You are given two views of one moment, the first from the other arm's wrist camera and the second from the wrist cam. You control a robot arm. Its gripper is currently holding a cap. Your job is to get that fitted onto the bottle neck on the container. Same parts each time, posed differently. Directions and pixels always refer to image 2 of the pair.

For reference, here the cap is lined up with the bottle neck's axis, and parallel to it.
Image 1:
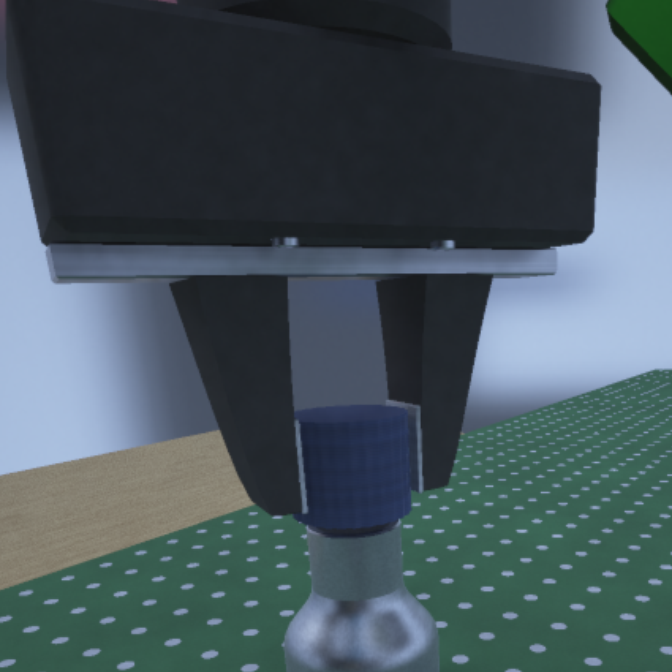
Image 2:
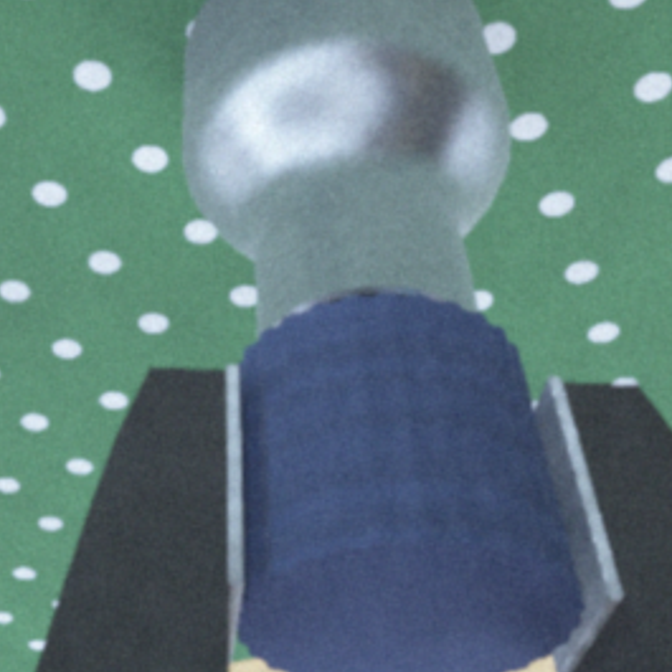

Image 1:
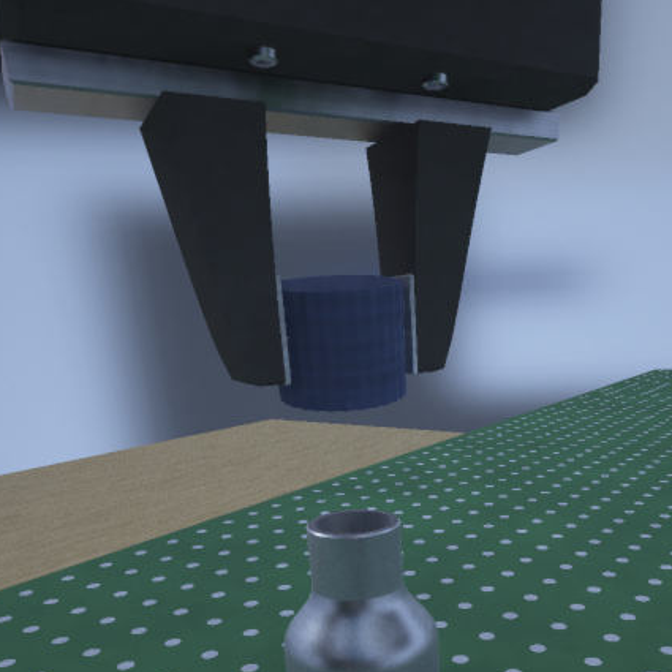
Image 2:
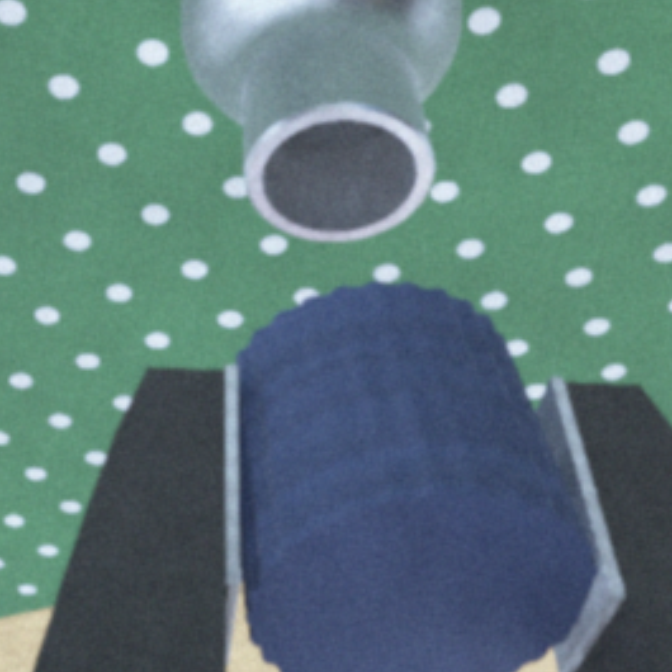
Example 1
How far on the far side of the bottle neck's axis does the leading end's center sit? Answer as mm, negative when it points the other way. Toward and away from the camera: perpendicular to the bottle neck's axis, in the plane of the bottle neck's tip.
0.0
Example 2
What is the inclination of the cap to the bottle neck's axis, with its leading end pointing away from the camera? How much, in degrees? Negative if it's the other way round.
7
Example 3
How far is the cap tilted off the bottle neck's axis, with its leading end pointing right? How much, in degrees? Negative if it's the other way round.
-5
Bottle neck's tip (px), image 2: (339, 178)
